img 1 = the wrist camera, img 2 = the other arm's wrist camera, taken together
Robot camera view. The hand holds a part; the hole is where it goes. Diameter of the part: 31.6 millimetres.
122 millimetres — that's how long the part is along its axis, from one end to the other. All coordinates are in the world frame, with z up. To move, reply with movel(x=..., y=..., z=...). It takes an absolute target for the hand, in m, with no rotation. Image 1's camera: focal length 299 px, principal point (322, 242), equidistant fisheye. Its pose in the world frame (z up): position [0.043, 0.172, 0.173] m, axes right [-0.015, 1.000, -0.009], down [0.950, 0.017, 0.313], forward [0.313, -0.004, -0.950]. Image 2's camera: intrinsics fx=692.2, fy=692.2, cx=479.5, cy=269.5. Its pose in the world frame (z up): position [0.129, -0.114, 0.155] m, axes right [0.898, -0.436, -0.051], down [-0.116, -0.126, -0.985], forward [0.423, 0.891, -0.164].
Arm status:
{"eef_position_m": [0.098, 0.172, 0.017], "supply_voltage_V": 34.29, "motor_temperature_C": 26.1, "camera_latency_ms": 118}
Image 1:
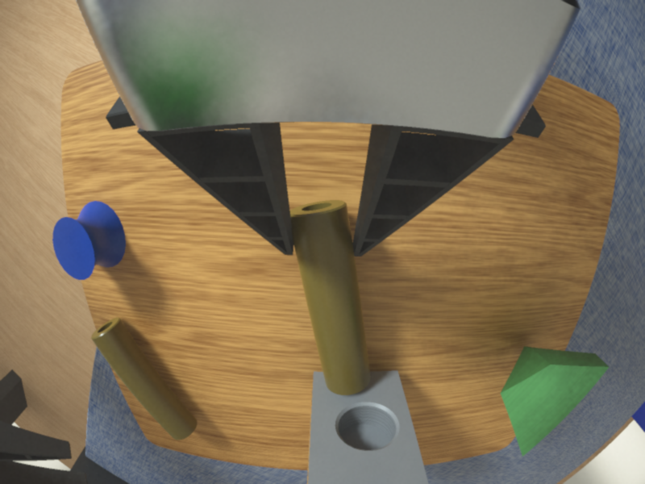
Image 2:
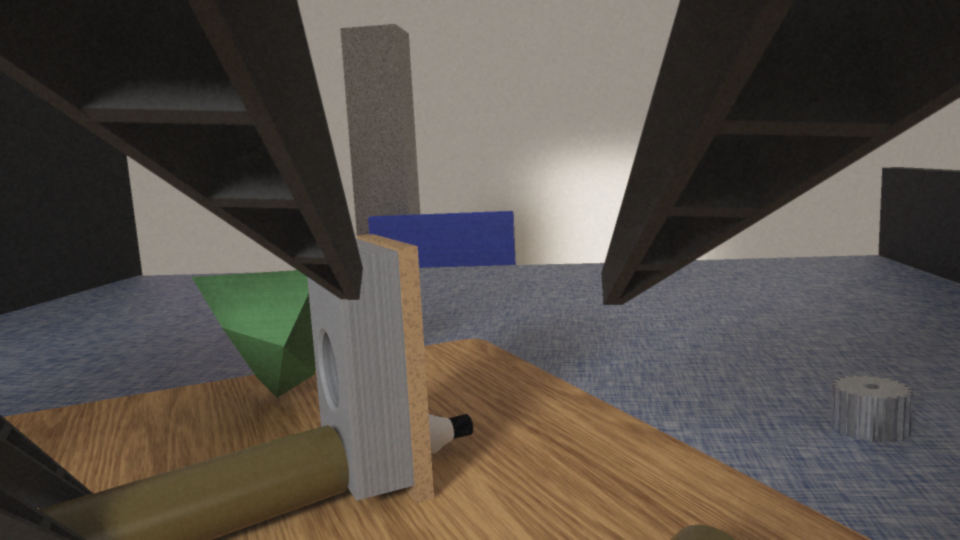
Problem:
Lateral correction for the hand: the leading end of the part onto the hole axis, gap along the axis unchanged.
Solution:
movel(x=0.098, y=0.182, z=0.056)
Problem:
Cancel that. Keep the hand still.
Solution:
movel(x=0.098, y=0.172, z=0.017)
